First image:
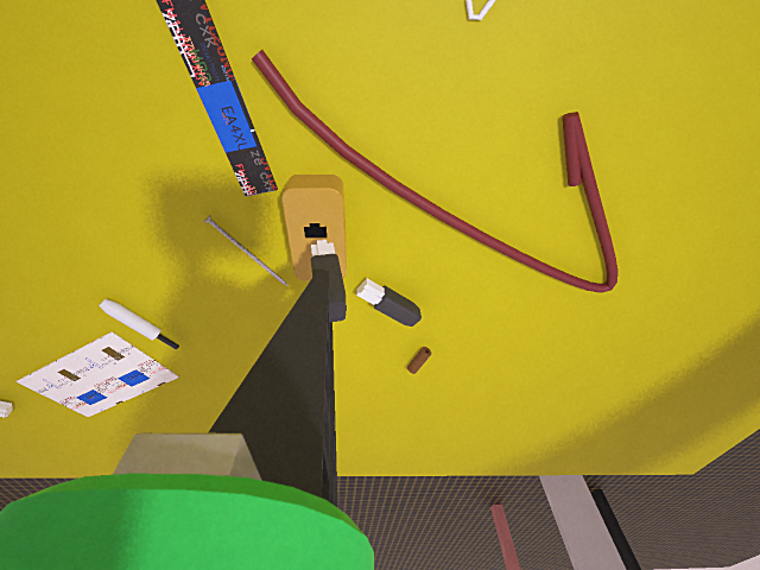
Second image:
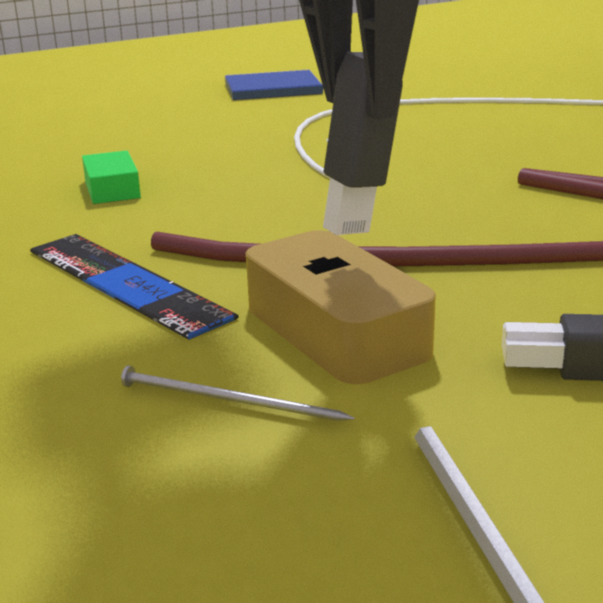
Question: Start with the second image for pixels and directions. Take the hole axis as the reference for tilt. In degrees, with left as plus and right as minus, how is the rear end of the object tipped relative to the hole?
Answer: -9°
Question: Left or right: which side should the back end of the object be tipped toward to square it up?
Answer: Left
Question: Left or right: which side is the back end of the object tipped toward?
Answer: Right
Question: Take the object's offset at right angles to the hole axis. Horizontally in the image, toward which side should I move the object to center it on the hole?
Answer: The left.
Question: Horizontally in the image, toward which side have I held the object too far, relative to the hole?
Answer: The right.
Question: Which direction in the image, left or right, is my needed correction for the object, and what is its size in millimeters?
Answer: Left, 6 mm
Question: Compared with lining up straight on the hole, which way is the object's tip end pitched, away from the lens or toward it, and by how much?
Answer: Toward the lens, 3°
